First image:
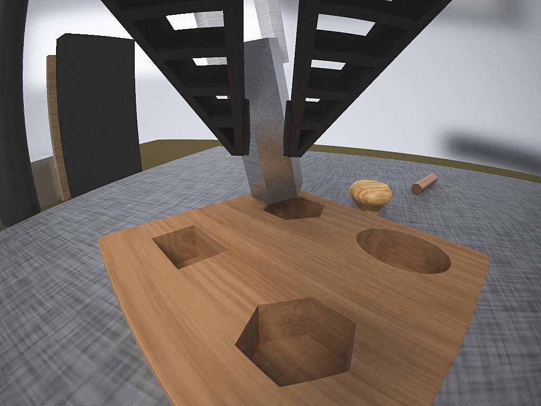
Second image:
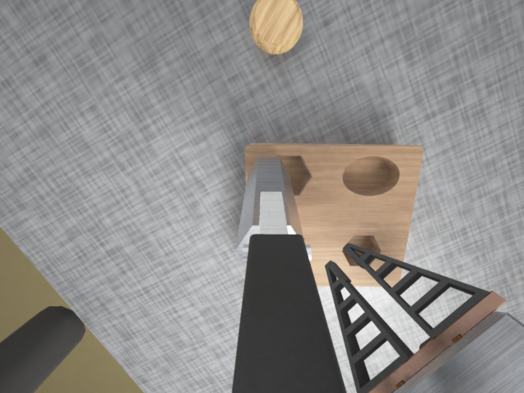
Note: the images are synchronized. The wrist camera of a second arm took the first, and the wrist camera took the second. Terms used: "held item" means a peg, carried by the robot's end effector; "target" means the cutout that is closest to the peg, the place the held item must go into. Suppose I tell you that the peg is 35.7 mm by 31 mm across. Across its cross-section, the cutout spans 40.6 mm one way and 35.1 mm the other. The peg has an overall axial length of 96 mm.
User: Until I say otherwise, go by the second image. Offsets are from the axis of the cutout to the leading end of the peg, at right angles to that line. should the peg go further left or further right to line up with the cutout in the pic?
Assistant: further right

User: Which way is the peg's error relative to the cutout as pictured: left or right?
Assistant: Left

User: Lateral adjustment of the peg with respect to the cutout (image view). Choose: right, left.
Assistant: Right

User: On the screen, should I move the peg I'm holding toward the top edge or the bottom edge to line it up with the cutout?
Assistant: bottom

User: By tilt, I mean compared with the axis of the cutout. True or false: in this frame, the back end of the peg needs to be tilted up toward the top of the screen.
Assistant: True

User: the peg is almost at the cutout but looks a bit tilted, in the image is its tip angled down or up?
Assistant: its tip is angled up.

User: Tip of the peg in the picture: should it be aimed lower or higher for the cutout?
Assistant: lower
